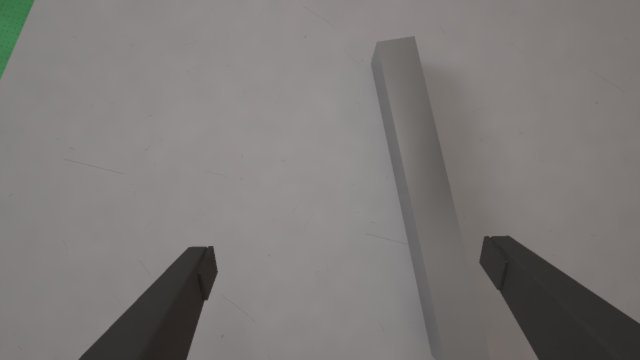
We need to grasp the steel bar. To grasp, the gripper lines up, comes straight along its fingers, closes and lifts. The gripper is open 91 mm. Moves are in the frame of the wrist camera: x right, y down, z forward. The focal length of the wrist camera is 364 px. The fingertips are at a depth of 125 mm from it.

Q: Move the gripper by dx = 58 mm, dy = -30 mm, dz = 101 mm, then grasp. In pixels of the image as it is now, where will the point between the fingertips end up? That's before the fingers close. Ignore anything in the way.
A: (428, 172)

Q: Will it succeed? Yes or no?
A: Yes

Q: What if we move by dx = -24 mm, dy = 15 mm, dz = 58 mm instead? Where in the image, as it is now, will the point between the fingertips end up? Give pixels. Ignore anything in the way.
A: (292, 261)

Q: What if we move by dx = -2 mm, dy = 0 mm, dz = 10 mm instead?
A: (340, 248)
